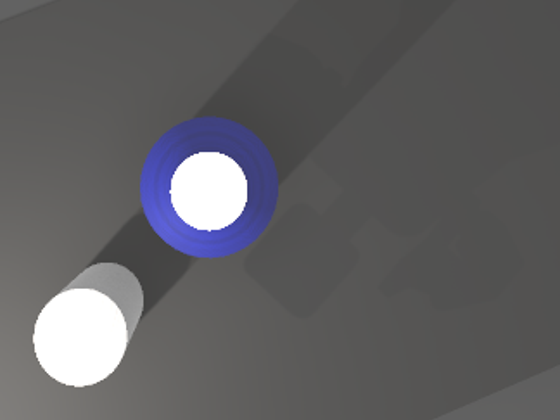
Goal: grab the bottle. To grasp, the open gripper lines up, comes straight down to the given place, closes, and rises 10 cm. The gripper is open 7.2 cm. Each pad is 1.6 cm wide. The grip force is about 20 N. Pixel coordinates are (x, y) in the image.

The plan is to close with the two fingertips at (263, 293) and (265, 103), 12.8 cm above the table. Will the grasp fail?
Yes
